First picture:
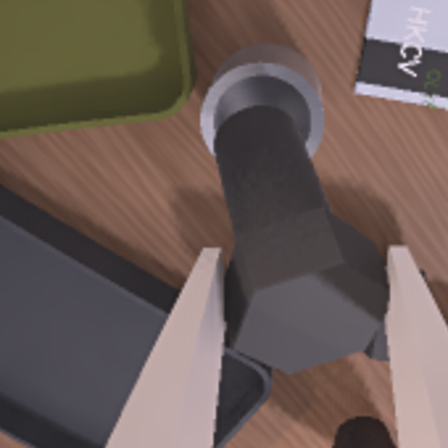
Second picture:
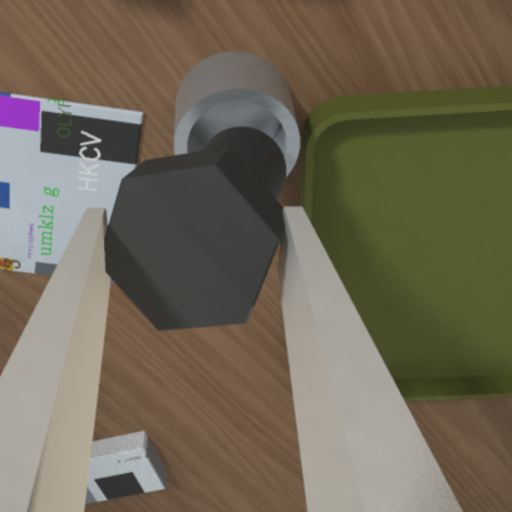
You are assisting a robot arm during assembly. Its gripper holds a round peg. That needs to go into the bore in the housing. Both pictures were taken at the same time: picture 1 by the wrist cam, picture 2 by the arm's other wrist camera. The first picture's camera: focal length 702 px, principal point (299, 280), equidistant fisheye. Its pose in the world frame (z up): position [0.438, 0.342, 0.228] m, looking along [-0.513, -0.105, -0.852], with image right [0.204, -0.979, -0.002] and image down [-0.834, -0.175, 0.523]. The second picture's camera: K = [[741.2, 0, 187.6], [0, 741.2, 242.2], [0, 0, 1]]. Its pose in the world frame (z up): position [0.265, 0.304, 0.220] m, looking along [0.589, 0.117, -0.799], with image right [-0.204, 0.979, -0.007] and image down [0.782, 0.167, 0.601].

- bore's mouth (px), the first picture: (262, 122)
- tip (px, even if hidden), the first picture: (255, 137)
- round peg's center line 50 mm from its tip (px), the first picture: (295, 262)
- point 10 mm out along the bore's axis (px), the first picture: (260, 133)
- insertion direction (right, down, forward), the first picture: [0.00, -0.52, 0.85]
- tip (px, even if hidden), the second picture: (243, 168)
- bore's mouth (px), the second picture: (236, 146)
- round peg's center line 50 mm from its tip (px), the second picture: (205, 223)
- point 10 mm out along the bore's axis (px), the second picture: (238, 164)
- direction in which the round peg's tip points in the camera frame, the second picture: [0.24, -0.34, 0.91]
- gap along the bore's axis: 13 mm
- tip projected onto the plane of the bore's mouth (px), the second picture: (241, 145)
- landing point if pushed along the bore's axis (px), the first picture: (258, 123)
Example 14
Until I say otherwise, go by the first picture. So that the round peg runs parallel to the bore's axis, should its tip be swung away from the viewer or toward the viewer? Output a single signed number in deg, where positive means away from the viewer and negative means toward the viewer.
14
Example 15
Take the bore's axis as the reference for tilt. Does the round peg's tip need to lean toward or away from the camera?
It needs to lean away from the camera.
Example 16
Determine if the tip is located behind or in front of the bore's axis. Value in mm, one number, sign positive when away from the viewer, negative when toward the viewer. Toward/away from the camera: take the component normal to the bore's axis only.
1
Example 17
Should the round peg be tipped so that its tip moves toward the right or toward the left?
Its tip should move toward the right.
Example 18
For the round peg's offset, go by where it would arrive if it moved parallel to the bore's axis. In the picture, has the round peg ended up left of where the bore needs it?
Yes
